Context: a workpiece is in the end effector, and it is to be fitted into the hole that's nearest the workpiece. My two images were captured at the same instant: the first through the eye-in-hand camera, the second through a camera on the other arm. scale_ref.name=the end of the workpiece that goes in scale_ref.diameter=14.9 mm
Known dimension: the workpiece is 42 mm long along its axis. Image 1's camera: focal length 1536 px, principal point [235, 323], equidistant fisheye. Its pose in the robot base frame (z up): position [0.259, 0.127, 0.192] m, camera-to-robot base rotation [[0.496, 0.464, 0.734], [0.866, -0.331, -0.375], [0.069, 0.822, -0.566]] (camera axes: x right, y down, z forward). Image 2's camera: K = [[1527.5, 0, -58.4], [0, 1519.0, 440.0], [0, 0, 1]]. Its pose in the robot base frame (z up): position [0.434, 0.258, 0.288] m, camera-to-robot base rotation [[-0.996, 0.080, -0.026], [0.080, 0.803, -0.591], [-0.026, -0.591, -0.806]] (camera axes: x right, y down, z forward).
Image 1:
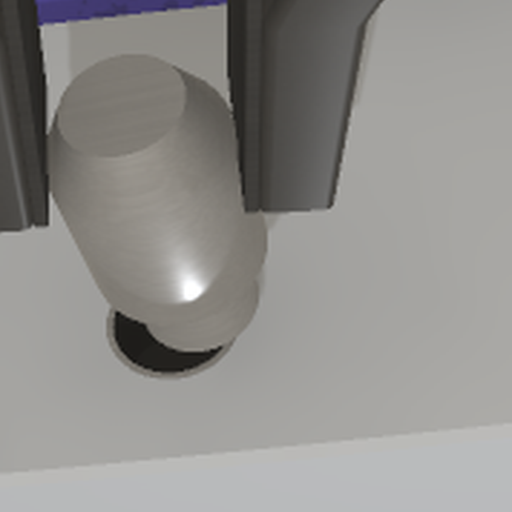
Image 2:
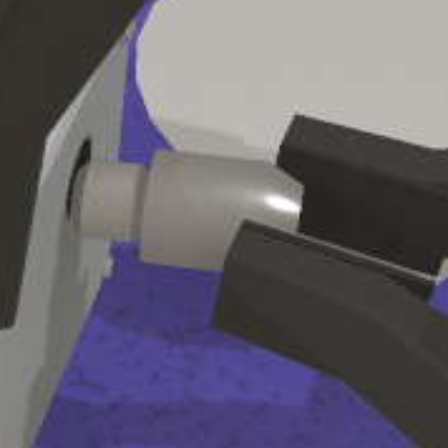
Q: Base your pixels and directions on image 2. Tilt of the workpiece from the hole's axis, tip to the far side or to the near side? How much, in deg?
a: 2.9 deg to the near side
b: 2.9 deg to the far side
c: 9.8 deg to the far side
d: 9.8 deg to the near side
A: a
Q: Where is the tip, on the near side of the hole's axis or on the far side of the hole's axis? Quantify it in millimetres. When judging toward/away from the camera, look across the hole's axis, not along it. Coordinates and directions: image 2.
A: Near side, 2 mm
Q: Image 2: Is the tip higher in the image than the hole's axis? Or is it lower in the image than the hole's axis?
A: Lower
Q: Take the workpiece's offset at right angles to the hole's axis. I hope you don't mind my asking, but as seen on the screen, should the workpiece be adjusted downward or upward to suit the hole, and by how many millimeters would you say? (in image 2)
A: Upward, 4 mm
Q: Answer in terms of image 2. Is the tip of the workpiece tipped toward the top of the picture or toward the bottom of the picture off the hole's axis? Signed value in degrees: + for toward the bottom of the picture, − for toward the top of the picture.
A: 6.6
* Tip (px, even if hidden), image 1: [204, 309]
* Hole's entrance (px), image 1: [172, 322]
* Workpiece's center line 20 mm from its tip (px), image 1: [167, 220]
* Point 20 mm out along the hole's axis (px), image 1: [153, 225]
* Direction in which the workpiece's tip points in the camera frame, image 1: [0.19, 0.51, 0.84]
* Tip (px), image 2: [76, 196]
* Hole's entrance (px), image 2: [78, 177]
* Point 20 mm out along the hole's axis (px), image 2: [180, 202]
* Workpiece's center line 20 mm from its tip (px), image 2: [181, 209]
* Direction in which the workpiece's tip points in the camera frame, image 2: [-0.97, -0.15, 0.20]
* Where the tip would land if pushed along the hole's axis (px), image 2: [71, 195]
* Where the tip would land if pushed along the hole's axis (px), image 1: [204, 312]
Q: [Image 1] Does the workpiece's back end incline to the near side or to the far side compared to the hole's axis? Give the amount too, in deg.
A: Near side, 1.9 deg
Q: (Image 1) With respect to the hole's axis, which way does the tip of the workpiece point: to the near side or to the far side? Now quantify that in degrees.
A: Far side, 1.9 deg
